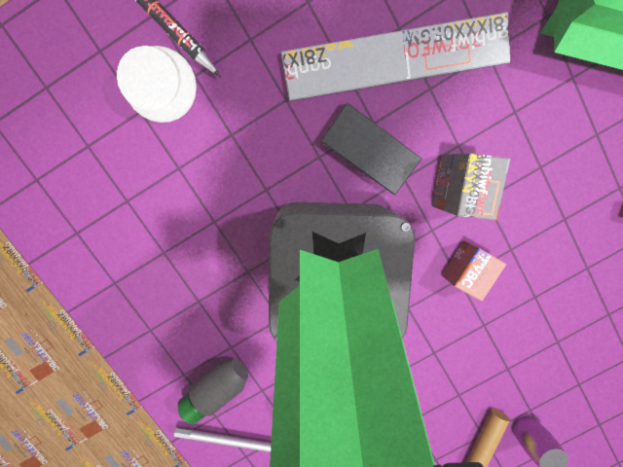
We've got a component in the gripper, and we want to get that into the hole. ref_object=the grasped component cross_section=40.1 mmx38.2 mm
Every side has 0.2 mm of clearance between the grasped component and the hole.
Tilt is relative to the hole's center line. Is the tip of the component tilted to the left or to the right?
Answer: The tip is tilted to the right.

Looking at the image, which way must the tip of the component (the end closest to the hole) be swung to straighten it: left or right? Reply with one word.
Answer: left

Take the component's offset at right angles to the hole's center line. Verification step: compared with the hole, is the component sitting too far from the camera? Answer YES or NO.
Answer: NO

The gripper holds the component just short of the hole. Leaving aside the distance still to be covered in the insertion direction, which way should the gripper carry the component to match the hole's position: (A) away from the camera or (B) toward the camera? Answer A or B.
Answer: A

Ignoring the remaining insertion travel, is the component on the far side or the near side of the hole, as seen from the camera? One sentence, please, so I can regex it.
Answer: It is on the near side.

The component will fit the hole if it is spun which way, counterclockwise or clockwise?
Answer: clockwise

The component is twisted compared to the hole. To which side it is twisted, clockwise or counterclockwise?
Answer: Counterclockwise

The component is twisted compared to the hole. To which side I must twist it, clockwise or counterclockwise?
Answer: Clockwise

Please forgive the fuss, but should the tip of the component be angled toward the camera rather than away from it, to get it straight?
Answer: No

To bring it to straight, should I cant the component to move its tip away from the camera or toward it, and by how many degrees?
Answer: Tip away from the camera, 25°

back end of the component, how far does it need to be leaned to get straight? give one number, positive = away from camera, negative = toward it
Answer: -25°

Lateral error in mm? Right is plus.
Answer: -3 mm
